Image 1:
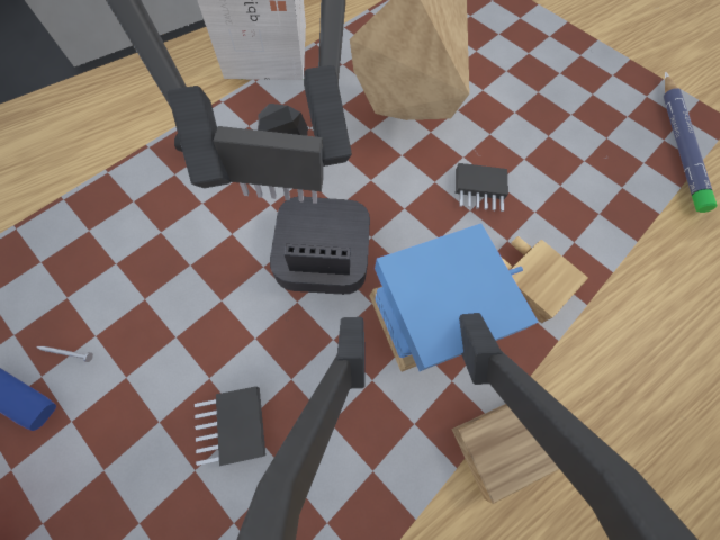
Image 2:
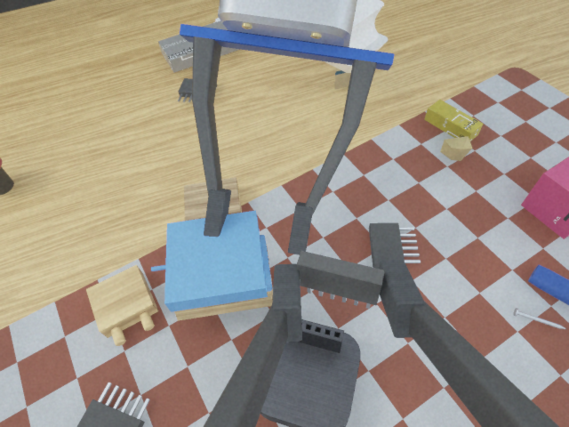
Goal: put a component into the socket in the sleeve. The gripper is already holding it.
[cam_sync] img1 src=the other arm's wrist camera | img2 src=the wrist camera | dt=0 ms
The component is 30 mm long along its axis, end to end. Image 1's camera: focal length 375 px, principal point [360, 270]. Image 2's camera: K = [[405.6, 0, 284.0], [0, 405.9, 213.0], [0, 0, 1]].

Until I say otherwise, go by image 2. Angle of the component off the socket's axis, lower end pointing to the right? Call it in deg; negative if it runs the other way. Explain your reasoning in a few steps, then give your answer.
Lower end at [338, 299]
30 mm back along its center line: [340, 267]
If it were straight, that would be at [342, 266]
The difference has a component of 2.6 px to the left
At about 2.76 px/mm, that's 2.6 / 2.76 = 0.9 mm
Its back end leans asin(0.9 / 30) = 2° that way, so its lower end points to the right
Answer: 2
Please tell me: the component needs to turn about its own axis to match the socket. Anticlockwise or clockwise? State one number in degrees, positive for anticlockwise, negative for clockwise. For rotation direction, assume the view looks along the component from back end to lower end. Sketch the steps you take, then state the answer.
Across its lower end, its midline runs from [307, 291] to [369, 307]
Matched to the socket, that would run from [307, 291] to [370, 306]
So it's rolled about 1° clockwise
Answer: 1
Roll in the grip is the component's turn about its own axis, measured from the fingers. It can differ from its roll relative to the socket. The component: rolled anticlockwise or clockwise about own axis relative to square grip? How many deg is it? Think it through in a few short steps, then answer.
Across its lower end, its midline runs from [307, 291] to [369, 307]
Square in the fingers, that would run from [306, 300] to [370, 297]
So it's rolled about 19° clockwise
Answer: Clockwise, 19 deg
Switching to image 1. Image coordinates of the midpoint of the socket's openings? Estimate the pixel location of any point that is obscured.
[317, 251]
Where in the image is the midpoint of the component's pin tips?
[280, 197]
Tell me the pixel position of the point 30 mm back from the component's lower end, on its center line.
[268, 139]
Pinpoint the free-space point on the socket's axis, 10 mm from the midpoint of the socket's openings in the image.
[316, 241]
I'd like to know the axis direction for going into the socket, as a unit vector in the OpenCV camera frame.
[-0.04, 0.39, 0.92]
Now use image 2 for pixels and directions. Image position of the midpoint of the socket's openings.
[313, 328]
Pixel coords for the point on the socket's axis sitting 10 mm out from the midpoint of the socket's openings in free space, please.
[313, 321]
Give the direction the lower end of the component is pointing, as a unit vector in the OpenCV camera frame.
[0.09, 0.56, 0.82]
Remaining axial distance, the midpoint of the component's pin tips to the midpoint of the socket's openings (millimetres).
44.3 mm
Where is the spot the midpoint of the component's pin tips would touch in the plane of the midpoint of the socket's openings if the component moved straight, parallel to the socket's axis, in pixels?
[333, 333]
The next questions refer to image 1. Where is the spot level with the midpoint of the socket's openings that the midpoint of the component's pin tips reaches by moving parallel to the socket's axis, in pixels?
[295, 249]
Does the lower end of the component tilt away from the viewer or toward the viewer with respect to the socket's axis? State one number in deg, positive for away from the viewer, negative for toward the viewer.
-1
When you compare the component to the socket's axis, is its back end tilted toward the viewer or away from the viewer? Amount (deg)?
Away, 1 deg
